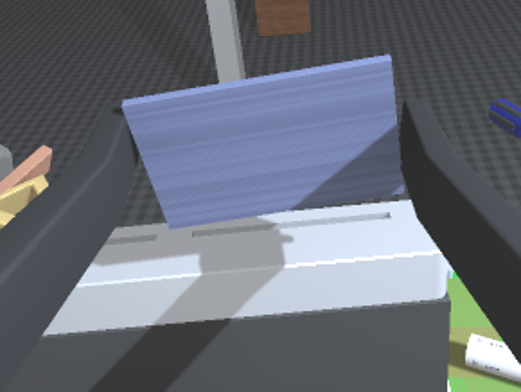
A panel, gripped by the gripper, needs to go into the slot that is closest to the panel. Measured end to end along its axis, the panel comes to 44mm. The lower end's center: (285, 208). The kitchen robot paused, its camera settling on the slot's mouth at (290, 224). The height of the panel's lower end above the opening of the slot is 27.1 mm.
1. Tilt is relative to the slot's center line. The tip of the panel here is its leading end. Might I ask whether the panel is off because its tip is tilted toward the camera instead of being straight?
No

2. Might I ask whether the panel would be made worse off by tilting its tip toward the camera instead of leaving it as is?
No

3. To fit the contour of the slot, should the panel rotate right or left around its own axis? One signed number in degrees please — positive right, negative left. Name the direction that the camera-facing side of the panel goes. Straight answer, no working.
0

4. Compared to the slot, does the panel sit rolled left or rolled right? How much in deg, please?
0 deg

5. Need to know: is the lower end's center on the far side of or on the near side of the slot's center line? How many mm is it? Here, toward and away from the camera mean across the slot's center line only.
Near side, 27 mm

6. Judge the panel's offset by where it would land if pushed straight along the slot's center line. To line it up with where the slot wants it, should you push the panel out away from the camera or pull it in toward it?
Push out

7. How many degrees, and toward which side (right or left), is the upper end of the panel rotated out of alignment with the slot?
5° to the left

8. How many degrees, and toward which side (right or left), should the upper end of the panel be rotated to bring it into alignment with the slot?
5° to the right

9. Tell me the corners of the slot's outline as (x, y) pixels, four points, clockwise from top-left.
(192, 231), (389, 212), (390, 218), (191, 237)

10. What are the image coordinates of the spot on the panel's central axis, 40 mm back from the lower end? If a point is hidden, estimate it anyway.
(257, 94)

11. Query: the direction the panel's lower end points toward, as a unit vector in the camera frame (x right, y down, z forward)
[0.17, 0.80, 0.57]

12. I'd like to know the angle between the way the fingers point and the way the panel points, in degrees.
85 deg

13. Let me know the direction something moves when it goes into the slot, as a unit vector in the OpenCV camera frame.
[0.09, 0.86, 0.49]

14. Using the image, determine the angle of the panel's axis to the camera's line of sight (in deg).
48 deg

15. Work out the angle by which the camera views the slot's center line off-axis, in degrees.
52 deg

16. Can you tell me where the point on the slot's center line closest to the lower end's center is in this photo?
(283, 158)

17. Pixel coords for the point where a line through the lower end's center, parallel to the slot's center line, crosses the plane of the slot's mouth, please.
(294, 278)
